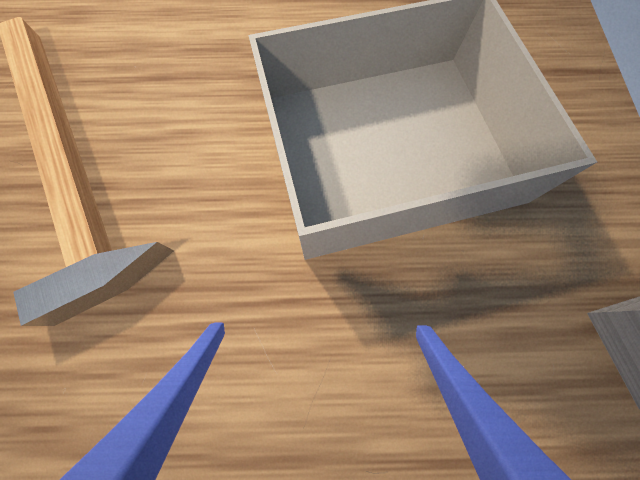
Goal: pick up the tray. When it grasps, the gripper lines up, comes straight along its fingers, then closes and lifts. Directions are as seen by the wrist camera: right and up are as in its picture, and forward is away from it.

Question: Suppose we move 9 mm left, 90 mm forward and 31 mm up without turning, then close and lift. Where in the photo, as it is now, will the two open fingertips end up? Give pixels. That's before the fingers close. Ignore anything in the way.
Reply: (254, 243) and (359, 244)

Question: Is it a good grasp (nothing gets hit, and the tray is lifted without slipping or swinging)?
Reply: No

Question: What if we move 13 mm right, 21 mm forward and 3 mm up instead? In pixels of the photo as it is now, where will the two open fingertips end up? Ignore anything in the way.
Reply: (268, 307) and (429, 309)

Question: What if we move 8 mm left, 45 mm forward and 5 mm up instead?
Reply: (237, 293) and (373, 295)

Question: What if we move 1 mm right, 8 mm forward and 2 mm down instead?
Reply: (232, 326) and (410, 328)

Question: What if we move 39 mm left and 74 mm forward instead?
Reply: (202, 292) and (316, 293)
